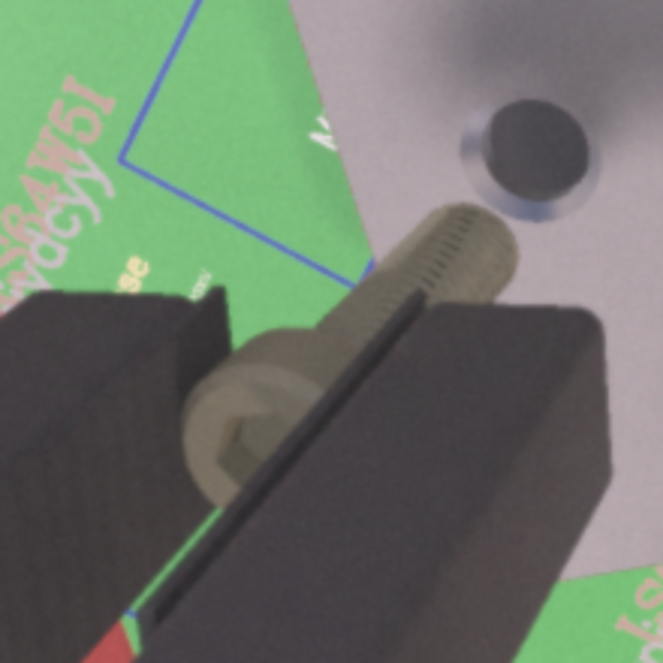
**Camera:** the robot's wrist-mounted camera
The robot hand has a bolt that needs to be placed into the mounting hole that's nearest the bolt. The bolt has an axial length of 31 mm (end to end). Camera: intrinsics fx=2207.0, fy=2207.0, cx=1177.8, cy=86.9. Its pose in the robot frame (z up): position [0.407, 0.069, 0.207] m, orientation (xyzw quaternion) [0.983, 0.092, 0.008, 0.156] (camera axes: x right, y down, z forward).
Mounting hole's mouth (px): [530, 156]
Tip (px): [471, 248]
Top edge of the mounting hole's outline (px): [525, 104]
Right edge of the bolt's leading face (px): [520, 250]
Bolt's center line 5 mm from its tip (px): [442, 277]
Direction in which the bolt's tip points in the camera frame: [0.12, -0.36, 0.92]
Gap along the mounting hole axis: 15.1 mm
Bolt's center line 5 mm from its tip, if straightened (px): [449, 273]
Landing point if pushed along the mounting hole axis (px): [530, 178]
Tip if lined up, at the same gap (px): [471, 224]
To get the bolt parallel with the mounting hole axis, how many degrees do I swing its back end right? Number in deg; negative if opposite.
6
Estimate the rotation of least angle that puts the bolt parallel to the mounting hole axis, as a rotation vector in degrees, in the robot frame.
[-4, 5, 0]
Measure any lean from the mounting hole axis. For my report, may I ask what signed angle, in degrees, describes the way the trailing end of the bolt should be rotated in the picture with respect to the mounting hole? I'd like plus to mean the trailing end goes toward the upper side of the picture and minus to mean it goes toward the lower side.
+3°
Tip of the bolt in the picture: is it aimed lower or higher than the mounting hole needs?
higher
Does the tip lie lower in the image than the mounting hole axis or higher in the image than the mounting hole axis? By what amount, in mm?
Lower, 1.9 mm
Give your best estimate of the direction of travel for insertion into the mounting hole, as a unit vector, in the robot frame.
[0.00, 0.00, -1.00]
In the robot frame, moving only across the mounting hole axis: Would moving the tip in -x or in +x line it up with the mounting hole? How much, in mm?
-x, 0.1 mm
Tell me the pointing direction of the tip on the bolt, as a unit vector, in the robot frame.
[0.09, 0.08, -0.99]
